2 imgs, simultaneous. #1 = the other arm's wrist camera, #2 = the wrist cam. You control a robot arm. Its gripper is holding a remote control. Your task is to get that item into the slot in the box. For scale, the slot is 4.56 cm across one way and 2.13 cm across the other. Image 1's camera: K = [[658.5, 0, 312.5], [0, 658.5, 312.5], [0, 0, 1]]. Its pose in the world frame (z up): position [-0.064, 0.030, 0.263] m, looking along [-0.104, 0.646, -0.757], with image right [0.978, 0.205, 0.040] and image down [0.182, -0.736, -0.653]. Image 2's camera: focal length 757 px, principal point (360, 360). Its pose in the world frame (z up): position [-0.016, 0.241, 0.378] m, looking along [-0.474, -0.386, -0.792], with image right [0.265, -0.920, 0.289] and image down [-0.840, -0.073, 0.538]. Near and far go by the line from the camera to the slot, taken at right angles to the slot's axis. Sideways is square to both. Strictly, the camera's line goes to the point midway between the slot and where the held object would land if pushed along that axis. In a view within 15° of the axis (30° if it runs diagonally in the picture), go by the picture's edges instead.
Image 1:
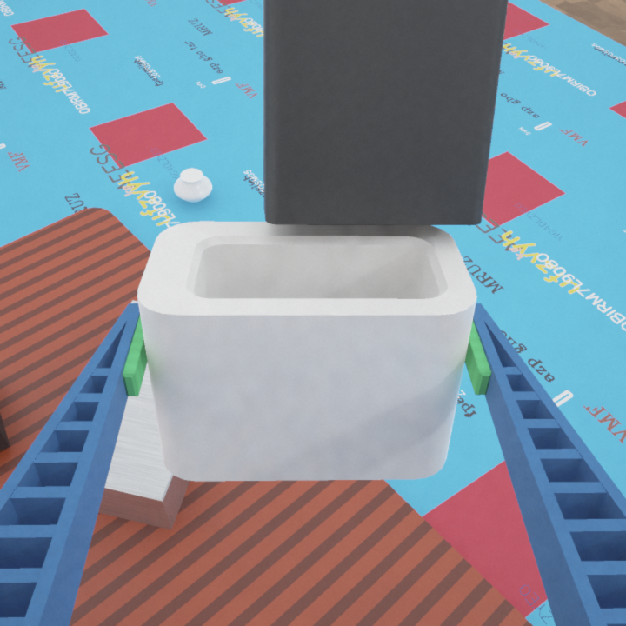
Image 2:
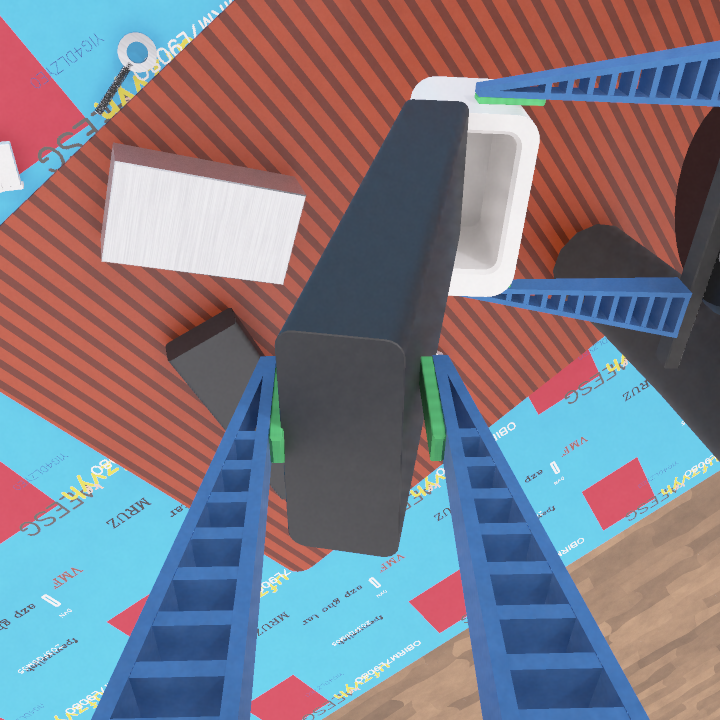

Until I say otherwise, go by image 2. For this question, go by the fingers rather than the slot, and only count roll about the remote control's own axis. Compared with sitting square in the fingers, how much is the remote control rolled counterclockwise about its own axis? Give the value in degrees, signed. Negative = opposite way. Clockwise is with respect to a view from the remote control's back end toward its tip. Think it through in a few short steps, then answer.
Across its tip, its midline runs from (400, 172) to (464, 175)
Square in the fingers, that would run from (401, 171) to (464, 176)
So it's rolled about 1° counterclockwise
Answer: 1
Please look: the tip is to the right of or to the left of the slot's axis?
Left
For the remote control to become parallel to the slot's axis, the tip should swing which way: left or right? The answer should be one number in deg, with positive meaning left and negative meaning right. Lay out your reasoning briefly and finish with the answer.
Tip at (432, 173)
50 mm back along its center line: (410, 240)
If it were straight, that would be at (454, 246)
The difference has a component of 39.1 px left
At about 4.07 px/mm, that's 39.1 / 4.07 = 9.6 mm
Its back end leans asin(9.6 / 50) = 11° that way, so its tip points right
Answer: 11
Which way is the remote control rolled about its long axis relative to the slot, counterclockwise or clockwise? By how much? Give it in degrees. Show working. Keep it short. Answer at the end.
Across its tip, its midline runs from (400, 172) to (464, 175)
Matched to the slot, that would run from (401, 170) to (464, 177)
So it's rolled about 3° counterclockwise
Answer: Counterclockwise, 3 degrees
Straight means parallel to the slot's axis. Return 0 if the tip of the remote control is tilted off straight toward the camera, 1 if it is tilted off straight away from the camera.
1
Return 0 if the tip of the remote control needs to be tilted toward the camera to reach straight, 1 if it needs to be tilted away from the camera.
0
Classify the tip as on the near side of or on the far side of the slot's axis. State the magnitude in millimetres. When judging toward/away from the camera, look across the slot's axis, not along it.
Near side, 16.7 mm
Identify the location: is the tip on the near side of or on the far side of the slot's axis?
Near side
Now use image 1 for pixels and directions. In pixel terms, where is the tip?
(368, 214)
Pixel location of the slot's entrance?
(316, 265)
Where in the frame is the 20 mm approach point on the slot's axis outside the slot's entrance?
(318, 166)
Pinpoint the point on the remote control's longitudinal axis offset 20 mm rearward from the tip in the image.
(374, 114)
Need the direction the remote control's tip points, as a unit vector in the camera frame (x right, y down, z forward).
[-0.03, 0.93, 0.37]
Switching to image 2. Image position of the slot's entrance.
(474, 206)
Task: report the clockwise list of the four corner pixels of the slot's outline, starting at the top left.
(449, 133), (519, 136), (496, 271), (432, 269)
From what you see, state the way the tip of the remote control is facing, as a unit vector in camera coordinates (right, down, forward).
[0.19, -0.53, 0.83]
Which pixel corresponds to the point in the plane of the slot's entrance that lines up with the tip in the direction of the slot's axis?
(431, 169)
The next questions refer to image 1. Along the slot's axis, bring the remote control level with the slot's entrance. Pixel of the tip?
(367, 229)
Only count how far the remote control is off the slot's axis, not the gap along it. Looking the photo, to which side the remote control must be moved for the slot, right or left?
Left
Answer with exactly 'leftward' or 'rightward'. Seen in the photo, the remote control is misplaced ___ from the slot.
rightward
